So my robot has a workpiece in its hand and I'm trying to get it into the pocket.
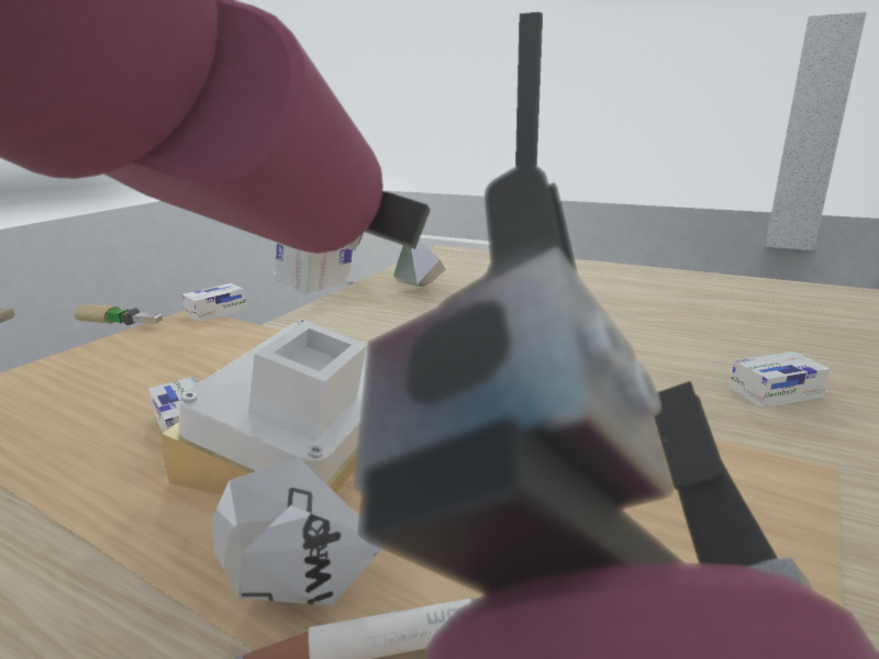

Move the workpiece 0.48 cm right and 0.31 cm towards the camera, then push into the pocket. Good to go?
No. Swing the workpiece's back end 3 degrees right, pivoting on its leading end. Twist it 16 degrees counterclockwise, as seen from its back end. Then make that move, and guide it straight in.
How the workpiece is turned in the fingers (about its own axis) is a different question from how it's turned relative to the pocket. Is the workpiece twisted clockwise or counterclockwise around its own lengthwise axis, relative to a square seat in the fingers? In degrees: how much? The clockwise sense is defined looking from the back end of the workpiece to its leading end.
16 degrees clockwise
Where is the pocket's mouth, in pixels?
x=314, y=348
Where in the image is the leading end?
x=312, y=280
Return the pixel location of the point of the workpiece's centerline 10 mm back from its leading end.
x=314, y=258
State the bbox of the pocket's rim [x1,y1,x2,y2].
[272, 328, 351, 371]
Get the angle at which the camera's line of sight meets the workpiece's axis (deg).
68
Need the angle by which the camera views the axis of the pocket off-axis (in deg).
60
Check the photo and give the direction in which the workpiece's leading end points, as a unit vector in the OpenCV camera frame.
[-0.17, 0.89, 0.42]
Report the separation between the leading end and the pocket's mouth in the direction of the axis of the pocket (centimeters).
3.13
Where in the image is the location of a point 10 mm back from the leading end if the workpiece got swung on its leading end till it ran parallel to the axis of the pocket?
x=315, y=259
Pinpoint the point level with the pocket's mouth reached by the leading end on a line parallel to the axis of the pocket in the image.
x=303, y=343
